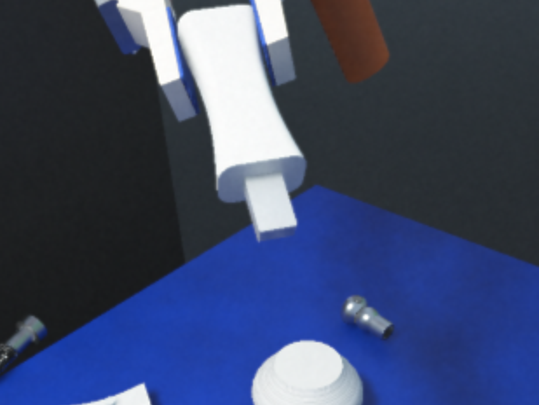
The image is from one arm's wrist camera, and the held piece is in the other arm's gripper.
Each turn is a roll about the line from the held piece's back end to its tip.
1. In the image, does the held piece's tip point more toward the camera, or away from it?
toward
